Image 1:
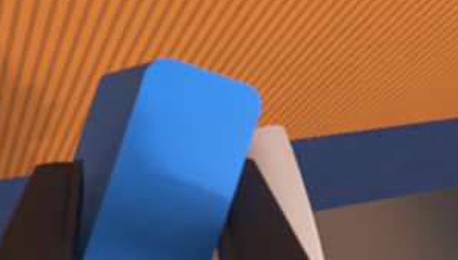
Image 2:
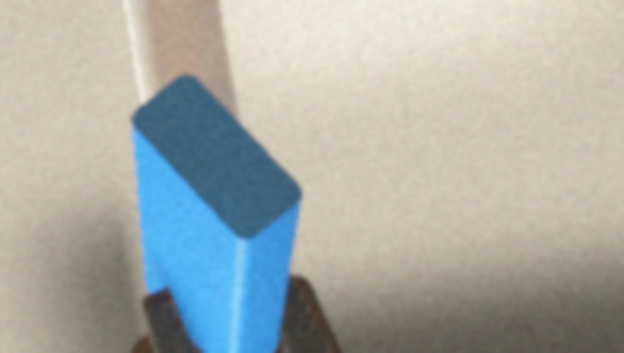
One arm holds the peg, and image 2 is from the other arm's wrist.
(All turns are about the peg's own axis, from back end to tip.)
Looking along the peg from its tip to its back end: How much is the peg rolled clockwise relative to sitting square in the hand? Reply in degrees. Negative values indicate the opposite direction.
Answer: -20
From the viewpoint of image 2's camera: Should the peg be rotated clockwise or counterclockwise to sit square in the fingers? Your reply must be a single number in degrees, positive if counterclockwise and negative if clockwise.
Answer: -20
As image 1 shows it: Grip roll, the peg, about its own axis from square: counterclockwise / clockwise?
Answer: Clockwise
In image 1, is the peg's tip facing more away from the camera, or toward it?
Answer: Away
